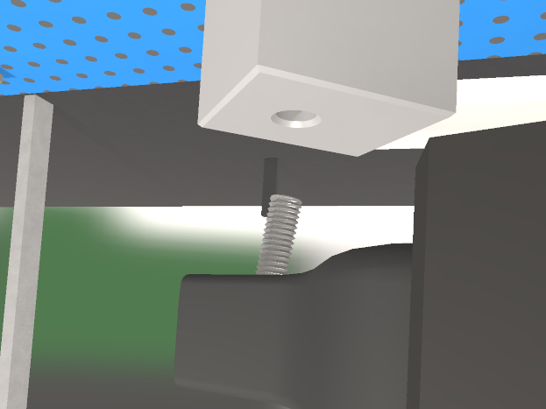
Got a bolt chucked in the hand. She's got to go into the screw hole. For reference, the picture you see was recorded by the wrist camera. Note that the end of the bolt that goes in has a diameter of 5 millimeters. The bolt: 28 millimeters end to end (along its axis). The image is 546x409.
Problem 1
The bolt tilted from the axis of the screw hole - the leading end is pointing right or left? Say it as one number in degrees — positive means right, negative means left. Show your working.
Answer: Leading end at (286, 198)
10 mm back along its center line: (273, 263)
If it were straight, that would be at (282, 265)
The difference has a component of 9.6 px left
At about 6.74 px/mm, that's 9.6 / 6.74 = 1.4 mm
Its tail end leans asin(1.4 / 10) = 8° that way, so its leading end points right
Final answer: 8

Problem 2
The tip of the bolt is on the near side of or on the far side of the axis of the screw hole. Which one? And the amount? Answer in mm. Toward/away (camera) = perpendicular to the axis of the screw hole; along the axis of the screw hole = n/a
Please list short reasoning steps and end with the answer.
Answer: Leading end at (286, 198), screw hole at (296, 119)
Gap along the axis ≈ 10.8 mm
Pushed straight in, it lands at (290, 128)
Its miss has a component of 9.3 px to the far side
Scale that way ≈ 2.29 px/mm
Offset = 9.3 / 2.29 = 4.1 mm
Final answer: Far side, 4.1 mm

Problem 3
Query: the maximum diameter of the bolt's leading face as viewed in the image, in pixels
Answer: 32 px

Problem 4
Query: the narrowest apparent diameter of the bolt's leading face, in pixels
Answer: 7 px

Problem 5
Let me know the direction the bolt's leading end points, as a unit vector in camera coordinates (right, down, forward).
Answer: [0.20, -0.98, 0.08]

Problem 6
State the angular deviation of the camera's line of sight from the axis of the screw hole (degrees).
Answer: 70°

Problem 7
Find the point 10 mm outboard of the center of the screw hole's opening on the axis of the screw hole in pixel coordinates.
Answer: (292, 187)

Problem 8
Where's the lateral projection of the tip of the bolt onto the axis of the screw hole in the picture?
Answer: (291, 193)
